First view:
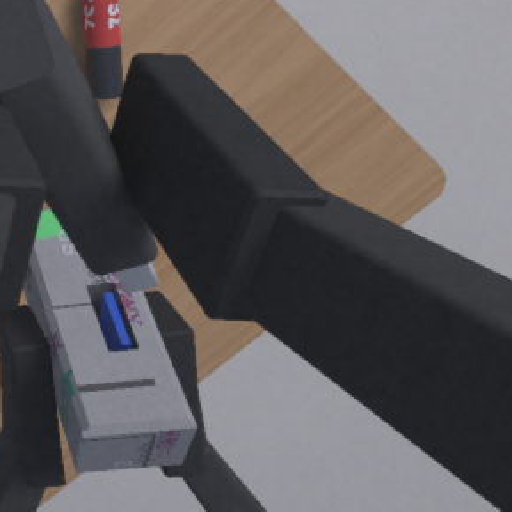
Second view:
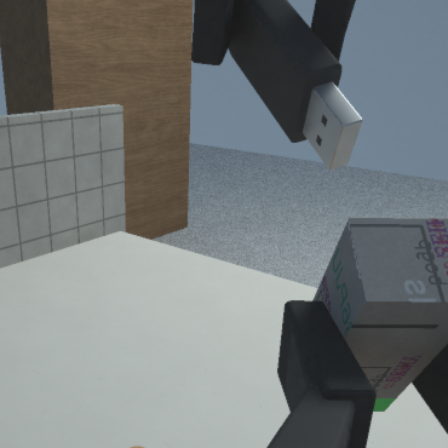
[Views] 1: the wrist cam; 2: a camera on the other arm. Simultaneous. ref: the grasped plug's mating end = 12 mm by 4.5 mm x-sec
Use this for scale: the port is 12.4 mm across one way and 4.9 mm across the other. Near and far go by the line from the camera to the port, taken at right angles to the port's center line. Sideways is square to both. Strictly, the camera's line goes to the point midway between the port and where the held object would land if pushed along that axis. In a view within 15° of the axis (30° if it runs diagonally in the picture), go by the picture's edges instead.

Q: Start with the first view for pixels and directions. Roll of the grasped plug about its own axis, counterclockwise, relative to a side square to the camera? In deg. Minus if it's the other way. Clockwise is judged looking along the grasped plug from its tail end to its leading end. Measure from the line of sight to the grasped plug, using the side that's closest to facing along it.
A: -9
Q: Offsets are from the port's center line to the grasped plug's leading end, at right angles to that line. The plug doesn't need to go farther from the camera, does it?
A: Yes, it does.
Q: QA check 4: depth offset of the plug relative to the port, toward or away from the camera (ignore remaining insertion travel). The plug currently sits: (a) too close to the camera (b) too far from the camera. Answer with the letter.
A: a
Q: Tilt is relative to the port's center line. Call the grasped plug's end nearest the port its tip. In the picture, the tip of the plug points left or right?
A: right
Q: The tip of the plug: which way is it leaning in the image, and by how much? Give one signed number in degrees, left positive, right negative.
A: -19°
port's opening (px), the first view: (111, 316)
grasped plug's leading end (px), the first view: (130, 252)
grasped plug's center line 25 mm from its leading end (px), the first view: (76, 157)
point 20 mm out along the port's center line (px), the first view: (125, 250)
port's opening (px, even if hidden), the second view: (373, 280)
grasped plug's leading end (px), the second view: (345, 146)
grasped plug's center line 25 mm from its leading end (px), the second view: (287, 69)
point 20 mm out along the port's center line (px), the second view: (355, 195)
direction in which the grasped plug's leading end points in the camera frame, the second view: [0.36, 0.80, -0.48]
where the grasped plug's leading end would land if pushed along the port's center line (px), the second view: (372, 263)
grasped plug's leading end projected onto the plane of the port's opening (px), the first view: (109, 346)
